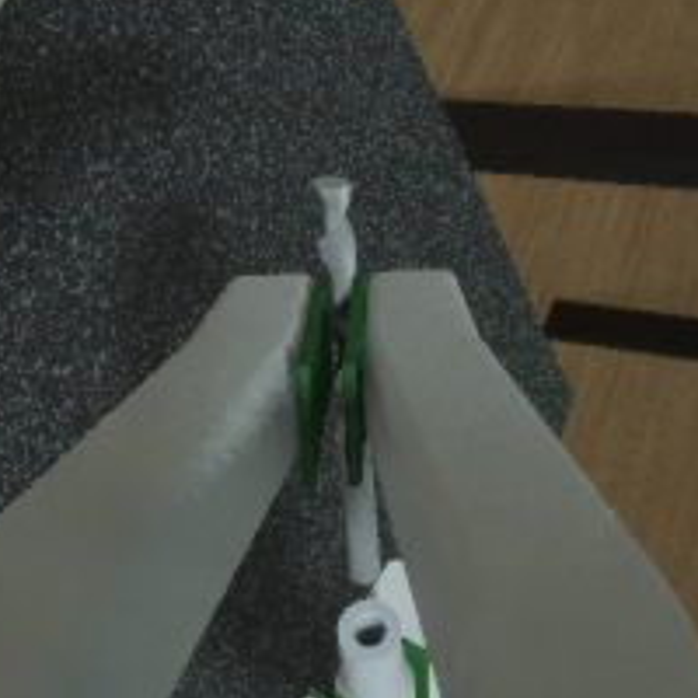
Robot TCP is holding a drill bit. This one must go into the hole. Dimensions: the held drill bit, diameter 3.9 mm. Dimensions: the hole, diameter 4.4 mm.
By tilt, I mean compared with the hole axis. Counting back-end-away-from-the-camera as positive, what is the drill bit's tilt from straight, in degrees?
8.4 degrees
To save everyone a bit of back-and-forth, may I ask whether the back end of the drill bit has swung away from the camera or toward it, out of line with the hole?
Away
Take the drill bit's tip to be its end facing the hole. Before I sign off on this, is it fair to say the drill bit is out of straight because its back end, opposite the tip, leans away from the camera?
Yes
